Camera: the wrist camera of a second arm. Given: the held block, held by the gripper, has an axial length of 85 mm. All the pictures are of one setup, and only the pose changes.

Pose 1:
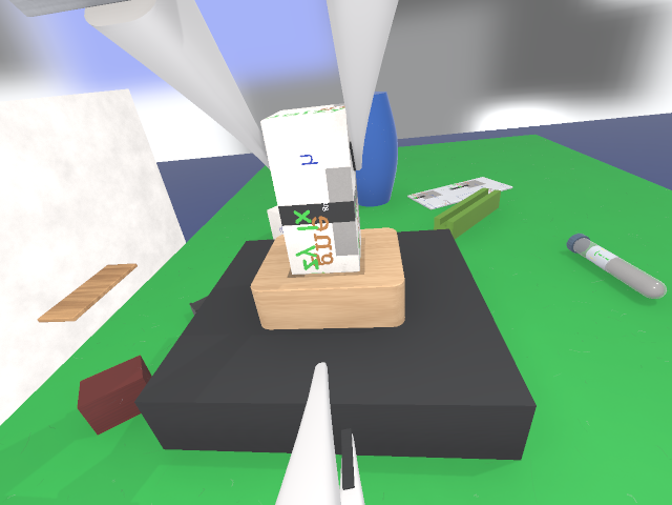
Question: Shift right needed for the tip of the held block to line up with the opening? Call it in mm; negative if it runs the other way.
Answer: 0.0
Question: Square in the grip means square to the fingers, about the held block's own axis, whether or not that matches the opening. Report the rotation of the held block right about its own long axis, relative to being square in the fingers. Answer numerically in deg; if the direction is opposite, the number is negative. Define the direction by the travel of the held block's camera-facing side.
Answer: 0
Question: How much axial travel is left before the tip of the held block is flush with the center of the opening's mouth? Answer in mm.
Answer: 0.1 mm

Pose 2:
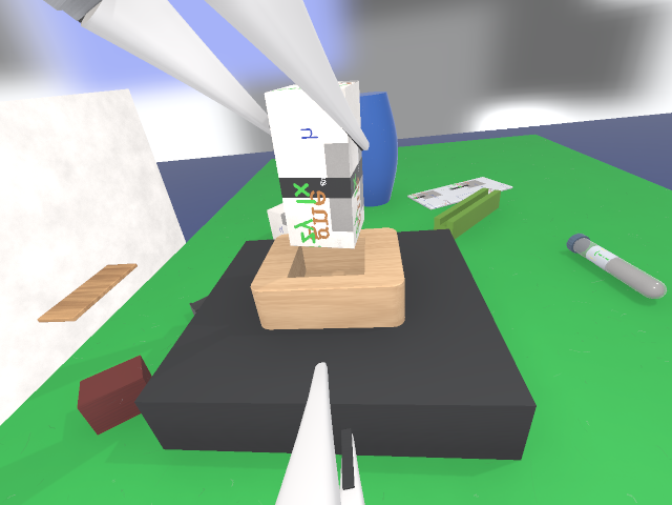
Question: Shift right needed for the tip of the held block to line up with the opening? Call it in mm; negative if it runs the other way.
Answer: -2.3
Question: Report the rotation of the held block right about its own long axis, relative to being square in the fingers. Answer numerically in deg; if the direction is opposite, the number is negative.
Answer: 27
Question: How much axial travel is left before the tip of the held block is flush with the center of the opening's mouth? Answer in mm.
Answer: 10.8 mm

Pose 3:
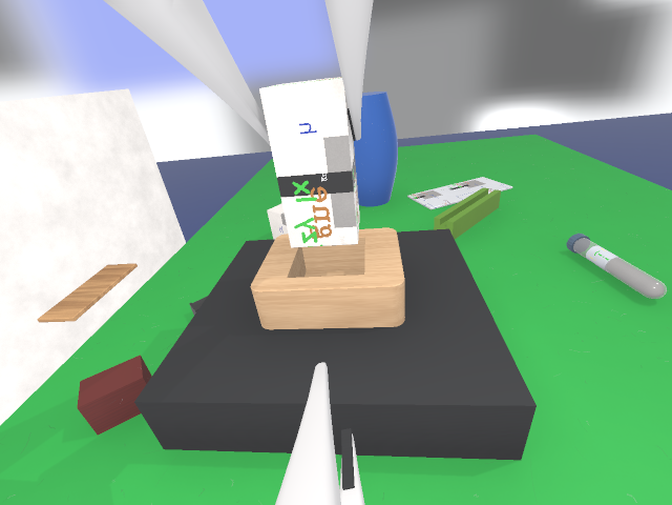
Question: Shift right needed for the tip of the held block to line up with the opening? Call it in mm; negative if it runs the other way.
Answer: -1.3
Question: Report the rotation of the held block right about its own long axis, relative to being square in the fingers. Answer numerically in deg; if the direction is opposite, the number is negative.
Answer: 0
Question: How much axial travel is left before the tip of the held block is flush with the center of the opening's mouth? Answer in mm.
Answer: 13.2 mm

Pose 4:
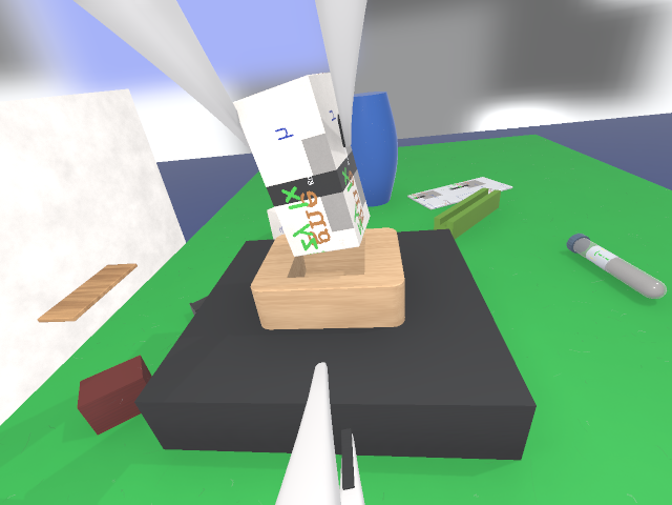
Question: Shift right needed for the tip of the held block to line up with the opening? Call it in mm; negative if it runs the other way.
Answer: -4.7
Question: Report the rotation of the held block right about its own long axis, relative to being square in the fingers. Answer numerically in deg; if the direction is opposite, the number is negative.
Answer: -9
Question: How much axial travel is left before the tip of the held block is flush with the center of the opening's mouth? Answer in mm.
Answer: 14.1 mm

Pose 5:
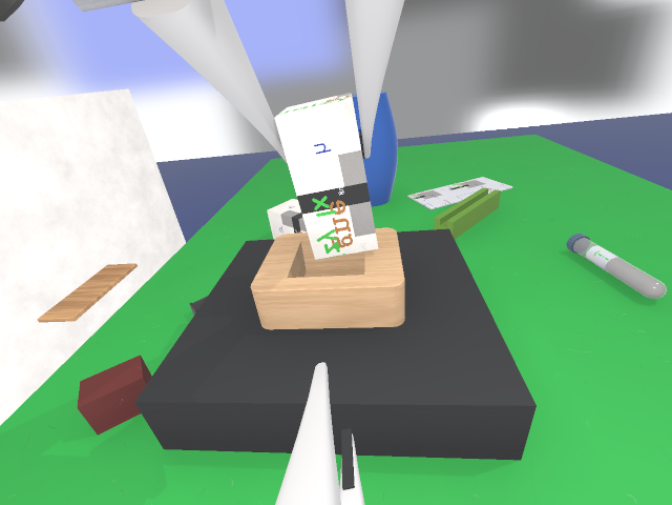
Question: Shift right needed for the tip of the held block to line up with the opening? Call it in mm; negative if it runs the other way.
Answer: -12.4
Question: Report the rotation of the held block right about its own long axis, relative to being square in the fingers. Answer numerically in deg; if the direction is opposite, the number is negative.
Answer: 3
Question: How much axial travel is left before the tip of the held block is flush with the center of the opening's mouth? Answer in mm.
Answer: 2.4 mm

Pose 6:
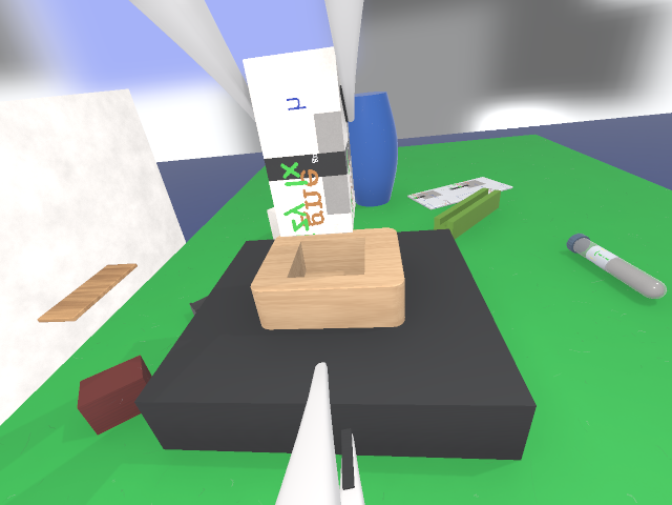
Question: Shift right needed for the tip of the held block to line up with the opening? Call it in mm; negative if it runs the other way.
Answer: 1.9
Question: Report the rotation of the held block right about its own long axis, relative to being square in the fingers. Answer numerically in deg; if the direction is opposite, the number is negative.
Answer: 0
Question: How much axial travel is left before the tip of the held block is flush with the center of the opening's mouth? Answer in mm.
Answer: 25.2 mm

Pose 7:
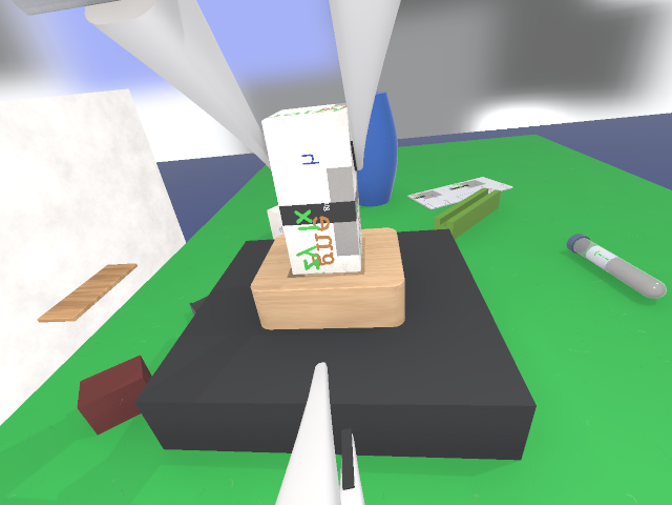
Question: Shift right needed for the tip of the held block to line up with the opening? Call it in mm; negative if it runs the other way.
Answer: -0.5
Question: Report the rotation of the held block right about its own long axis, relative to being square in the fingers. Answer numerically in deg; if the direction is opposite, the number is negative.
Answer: 0
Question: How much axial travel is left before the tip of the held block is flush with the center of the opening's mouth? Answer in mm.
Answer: 0.4 mm

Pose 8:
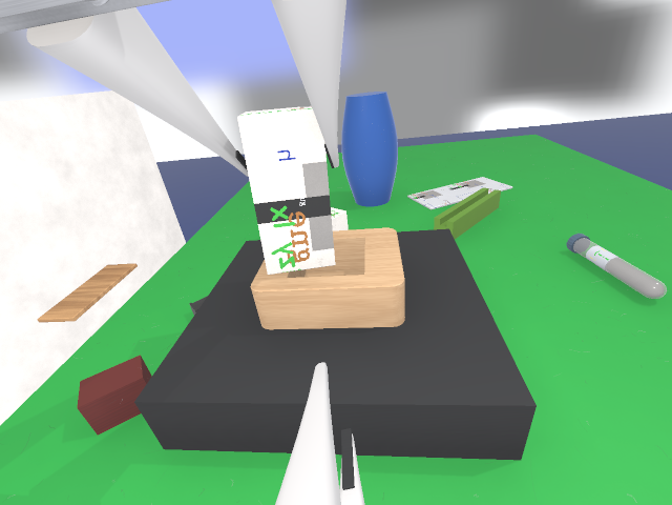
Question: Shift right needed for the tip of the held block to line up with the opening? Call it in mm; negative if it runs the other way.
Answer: 18.1
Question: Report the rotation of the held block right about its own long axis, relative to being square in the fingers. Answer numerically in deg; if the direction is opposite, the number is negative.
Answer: 14
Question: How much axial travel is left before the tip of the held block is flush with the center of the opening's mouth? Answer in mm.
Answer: 1.7 mm
